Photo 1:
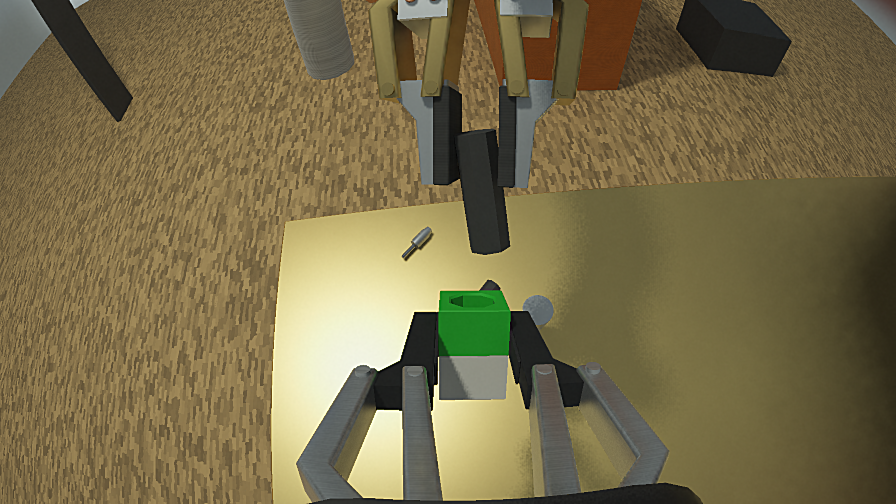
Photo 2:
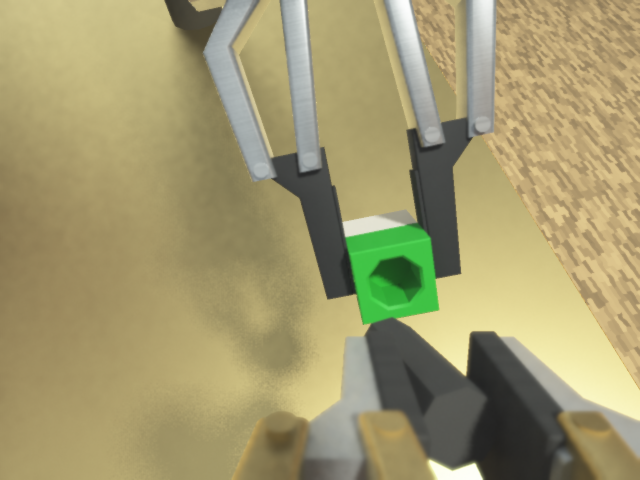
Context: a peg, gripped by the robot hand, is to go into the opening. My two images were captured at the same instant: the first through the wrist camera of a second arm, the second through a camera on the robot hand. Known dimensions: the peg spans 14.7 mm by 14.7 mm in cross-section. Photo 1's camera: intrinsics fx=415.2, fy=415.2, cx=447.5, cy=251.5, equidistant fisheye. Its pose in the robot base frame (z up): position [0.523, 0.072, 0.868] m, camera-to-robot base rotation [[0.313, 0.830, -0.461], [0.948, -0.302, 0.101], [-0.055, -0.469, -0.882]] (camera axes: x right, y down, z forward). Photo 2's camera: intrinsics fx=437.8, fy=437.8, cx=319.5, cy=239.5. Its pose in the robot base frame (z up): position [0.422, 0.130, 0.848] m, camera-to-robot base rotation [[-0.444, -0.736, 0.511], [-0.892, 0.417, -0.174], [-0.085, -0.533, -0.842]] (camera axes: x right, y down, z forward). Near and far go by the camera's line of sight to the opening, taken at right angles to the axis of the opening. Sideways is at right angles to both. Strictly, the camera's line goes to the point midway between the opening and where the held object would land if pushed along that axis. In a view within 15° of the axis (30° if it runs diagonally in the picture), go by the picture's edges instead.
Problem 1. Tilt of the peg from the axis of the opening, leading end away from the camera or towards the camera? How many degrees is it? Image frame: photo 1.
11° away

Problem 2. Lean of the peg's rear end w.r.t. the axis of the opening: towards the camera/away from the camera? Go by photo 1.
Towards

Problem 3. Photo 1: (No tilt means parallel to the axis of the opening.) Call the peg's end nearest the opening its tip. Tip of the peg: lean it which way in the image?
Left

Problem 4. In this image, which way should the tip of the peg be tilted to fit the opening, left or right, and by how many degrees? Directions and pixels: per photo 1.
Left, 8 degrees

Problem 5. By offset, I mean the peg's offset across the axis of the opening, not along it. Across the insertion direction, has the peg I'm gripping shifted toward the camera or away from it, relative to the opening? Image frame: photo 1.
It has shifted away from the camera.

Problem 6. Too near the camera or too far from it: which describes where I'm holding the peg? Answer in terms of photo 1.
Too far from it.
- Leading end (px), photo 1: (490, 246)
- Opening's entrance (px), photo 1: (472, 299)
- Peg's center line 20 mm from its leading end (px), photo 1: (483, 196)
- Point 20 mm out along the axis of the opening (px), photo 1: (473, 246)
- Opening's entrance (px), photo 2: (395, 283)
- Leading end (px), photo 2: (387, 344)
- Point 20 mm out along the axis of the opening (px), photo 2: (409, 313)
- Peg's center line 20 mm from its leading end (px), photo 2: (413, 374)
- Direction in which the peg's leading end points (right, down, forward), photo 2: [-0.14, -0.11, 0.98]
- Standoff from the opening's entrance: 18.1 mm
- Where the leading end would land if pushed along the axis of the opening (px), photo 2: (378, 313)
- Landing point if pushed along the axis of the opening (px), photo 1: (489, 292)

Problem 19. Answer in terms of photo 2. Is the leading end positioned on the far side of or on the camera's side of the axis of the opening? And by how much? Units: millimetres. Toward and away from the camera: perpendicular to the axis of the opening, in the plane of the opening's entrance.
7.9 mm to the far side
